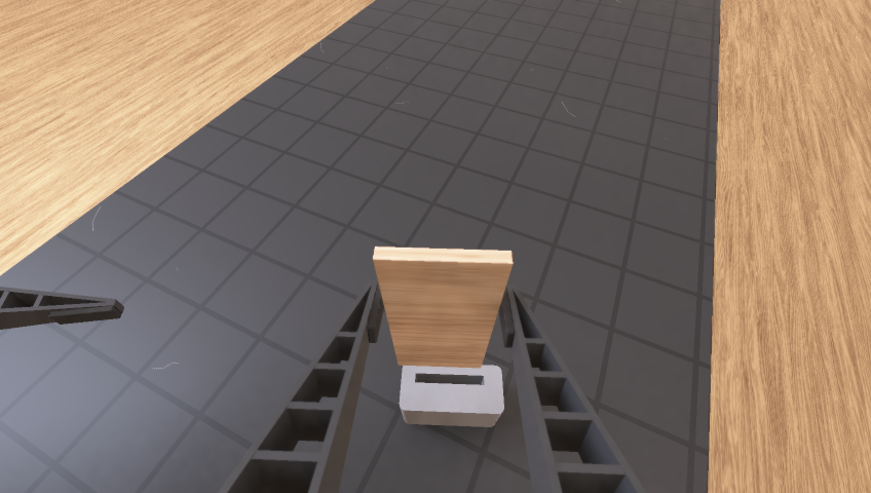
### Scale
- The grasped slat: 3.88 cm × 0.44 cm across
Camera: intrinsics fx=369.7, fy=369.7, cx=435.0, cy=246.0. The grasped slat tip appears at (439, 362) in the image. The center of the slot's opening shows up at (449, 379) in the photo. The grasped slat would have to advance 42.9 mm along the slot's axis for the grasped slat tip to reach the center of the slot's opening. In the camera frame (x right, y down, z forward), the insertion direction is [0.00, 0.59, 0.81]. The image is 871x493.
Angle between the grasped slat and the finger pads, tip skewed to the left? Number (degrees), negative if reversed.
0
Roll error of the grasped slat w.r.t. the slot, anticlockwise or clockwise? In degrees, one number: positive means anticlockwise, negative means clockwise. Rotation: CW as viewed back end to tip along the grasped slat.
0
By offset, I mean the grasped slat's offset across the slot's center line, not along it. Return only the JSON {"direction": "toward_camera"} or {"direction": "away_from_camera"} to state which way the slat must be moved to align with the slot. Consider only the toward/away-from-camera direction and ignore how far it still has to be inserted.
{"direction": "away_from_camera"}
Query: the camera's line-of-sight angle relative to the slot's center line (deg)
17°
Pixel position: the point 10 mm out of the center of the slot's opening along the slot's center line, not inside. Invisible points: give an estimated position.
(450, 373)
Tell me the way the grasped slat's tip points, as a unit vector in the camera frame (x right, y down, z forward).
[0.00, 0.59, 0.81]
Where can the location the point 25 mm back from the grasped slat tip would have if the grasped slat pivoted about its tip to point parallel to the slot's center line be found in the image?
(440, 342)
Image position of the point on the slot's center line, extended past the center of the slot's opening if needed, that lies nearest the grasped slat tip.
(452, 352)
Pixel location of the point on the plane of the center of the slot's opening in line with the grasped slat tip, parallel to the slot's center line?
(438, 387)
